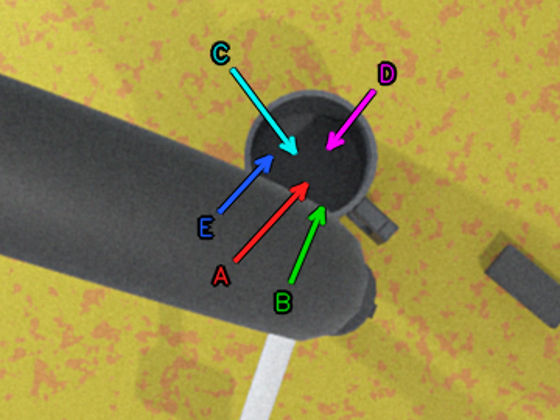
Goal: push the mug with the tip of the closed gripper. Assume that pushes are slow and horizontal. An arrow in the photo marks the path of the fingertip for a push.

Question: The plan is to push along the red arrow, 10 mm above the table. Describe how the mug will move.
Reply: It slides along with almost no turn.
